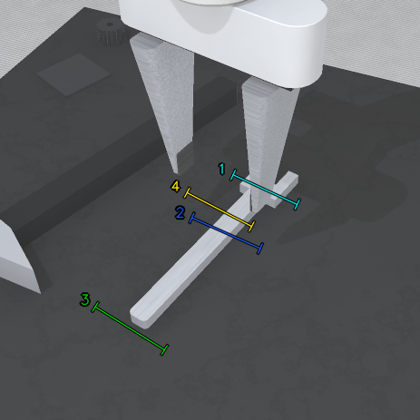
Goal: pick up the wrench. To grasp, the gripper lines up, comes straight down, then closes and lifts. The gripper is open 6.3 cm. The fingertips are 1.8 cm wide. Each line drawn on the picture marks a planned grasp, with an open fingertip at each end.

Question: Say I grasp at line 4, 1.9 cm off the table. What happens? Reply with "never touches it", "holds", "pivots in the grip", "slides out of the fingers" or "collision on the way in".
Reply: never touches it
